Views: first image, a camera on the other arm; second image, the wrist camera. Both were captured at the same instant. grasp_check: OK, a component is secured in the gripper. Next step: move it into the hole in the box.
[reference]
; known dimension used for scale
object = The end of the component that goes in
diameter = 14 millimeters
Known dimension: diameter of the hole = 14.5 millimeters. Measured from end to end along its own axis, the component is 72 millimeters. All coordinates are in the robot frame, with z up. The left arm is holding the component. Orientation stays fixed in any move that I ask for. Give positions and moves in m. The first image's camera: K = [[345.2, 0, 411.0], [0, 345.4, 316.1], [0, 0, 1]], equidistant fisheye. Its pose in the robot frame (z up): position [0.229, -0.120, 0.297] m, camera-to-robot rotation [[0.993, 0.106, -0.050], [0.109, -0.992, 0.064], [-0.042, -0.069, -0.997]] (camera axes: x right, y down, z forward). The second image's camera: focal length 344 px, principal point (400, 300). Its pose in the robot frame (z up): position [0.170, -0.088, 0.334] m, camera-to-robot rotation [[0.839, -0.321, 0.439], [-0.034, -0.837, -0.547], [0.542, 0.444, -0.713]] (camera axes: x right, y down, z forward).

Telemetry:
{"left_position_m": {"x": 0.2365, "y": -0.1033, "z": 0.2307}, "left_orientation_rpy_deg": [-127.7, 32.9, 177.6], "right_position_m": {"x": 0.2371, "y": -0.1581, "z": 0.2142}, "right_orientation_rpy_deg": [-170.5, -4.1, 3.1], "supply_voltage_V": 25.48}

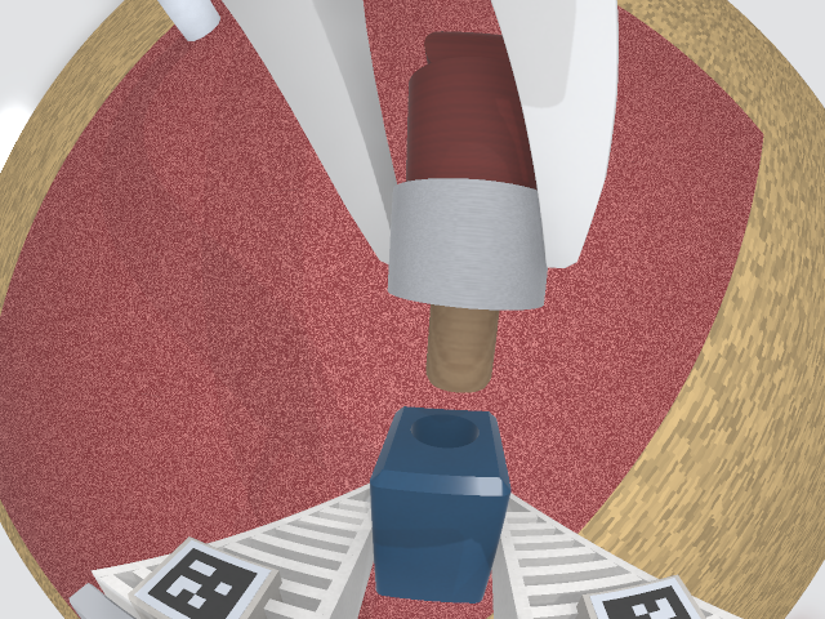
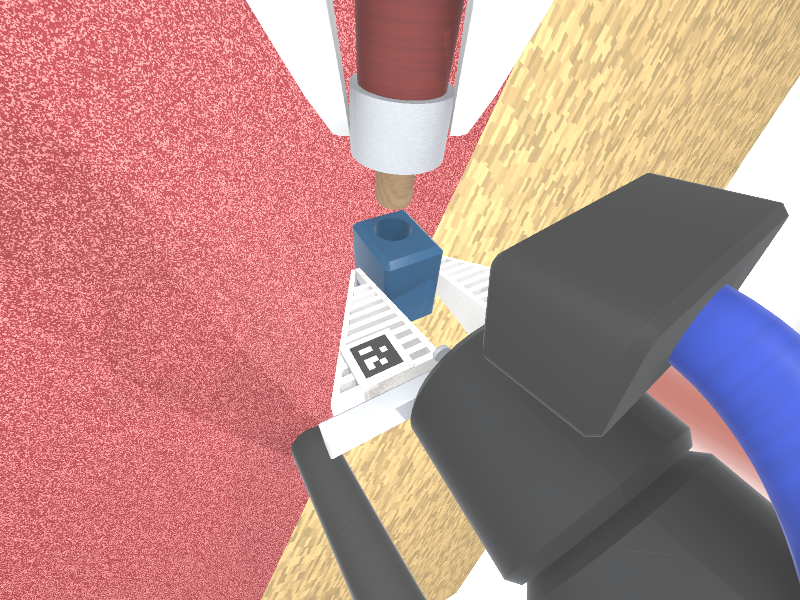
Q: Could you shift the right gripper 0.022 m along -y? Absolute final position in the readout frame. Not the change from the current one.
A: {"x": 0.2371, "y": -0.1801, "z": 0.2142}
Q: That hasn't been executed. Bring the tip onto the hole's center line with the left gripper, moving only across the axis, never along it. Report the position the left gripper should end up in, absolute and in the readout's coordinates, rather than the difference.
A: {"x": 0.2343, "y": -0.1045, "z": 0.2345}
